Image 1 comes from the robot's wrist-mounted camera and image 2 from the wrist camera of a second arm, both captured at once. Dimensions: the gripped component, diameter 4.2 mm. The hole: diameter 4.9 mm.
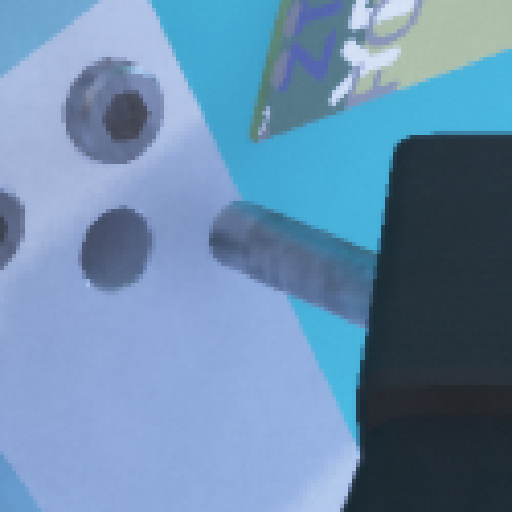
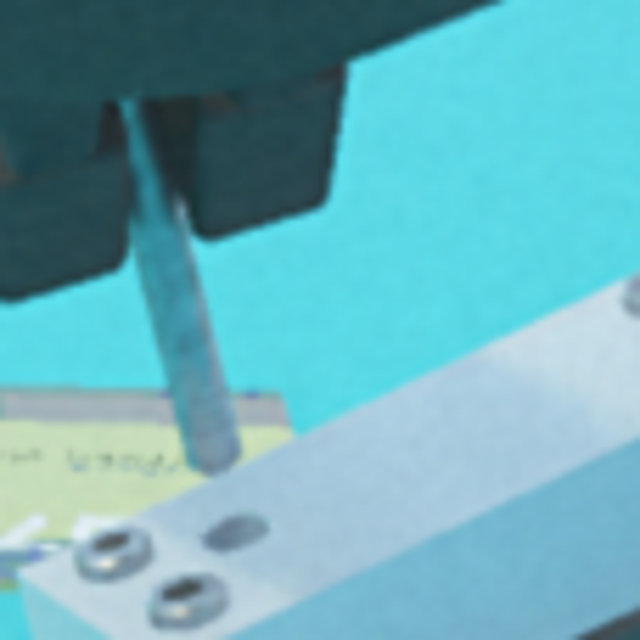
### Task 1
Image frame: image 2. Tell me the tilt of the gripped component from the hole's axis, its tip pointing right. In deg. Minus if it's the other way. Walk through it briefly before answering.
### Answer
Tip at (217, 467)
20 mm back along its center line: (156, 223)
If it were straight, that would be at (166, 218)
The difference has a component of 11.3 px left
At about 14.85 px/mm, that's 11.3 / 14.85 = 0.8 mm
Its tail end leans asin(0.8 / 20) = 2° that way, so its tip points right
Answer: 2
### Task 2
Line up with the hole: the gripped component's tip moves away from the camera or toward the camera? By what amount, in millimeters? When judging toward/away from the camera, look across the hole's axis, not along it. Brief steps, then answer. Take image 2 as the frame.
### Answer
Image 2: tip at (217, 467), hole at (234, 532)
Image 1: tip at (230, 230), hole at (118, 249)
Let g be the gap along the axis, d the offset away from image 2's camera, and s the offset to the right in image 2
s ≈ -0.2 mm
In image 2 it looks 5.0 mm out along the axis: 0.88 g + 0.48 d = 5.0
In image 1 it looks -4.0 mm across the axis (down is positive): -0.6 d + 0.8 s = -4.0
Solving: g = 2.2 mm, d = 6.4 mm
Answer: Toward, 6.4 mm
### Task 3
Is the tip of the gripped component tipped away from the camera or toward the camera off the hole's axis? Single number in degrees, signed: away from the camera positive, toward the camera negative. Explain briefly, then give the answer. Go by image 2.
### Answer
If it were straight, the gripped component would be seen about 63° from end-on
It's seen about 62° from end-on
Its tail end leans 63 - 62 = 1° toward the camera, so its tip points away from the camera
Answer: 1
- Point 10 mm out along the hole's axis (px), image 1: (230, 305)
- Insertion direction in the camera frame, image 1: [-0.75, -0.36, 0.55]
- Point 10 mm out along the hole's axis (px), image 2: (209, 410)
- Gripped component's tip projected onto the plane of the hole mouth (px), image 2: (223, 493)
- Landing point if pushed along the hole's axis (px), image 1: (206, 219)
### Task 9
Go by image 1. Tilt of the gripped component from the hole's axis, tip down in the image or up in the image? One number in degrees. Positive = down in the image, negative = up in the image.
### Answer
1
